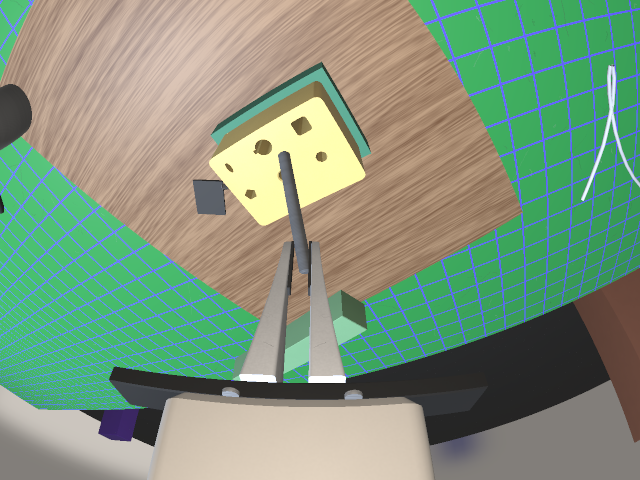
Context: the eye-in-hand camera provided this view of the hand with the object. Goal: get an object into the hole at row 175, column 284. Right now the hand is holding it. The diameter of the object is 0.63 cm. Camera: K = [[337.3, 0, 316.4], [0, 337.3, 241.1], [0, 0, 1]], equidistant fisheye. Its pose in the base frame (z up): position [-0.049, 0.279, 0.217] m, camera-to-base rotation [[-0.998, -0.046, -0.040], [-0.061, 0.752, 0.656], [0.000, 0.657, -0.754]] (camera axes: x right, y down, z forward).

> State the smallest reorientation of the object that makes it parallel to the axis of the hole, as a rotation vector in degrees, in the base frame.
[29, 14, 0]

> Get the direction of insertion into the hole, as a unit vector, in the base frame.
[0.00, 0.00, -1.00]

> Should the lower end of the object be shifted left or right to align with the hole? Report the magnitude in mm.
Right, 2.6 mm

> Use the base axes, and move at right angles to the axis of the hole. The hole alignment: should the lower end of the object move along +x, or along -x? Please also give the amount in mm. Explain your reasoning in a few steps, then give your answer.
Move right ≈ 2.6 mm, along [-0.99, 0.14, 0.00]
Move to the far side ≈ 15.0 mm, along [0.14, 0.99, 0.00]
x: 2.6 × -0.99 + 15.0 × 0.14 = -0.5 mm
Answer: -x, 0.5 mm

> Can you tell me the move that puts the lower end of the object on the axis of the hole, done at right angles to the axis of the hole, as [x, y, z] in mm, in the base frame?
[-0.4, 15.2, 0.0]

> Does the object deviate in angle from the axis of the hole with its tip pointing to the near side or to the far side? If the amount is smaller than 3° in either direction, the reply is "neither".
Near side

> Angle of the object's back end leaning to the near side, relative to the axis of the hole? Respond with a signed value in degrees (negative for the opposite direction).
-28

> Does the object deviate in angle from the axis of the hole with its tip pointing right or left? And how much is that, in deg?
Left, 17°

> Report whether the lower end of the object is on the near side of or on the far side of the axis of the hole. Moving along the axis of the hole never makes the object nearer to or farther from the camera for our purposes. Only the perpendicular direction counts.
Near side

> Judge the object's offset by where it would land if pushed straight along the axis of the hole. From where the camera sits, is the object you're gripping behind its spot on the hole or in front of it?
In front

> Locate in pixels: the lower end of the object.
(283, 153)

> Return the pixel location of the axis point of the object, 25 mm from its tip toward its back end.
(291, 194)

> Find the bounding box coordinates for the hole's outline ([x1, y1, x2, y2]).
[278, 170, 290, 180]

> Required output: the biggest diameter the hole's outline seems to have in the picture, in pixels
12 px

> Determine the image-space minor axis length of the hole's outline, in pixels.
10 px

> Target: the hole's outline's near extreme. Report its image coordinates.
(285, 170)

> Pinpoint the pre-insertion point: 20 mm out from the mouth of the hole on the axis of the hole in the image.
(281, 195)

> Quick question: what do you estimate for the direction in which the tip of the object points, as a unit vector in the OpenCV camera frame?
[-0.20, -0.93, 0.31]

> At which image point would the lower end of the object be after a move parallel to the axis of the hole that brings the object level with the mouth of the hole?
(284, 151)

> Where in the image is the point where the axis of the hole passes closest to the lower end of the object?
(284, 178)

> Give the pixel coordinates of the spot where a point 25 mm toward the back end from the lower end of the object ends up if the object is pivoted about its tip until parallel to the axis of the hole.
(279, 177)

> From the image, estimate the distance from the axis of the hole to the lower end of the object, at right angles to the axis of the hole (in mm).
15.2 mm
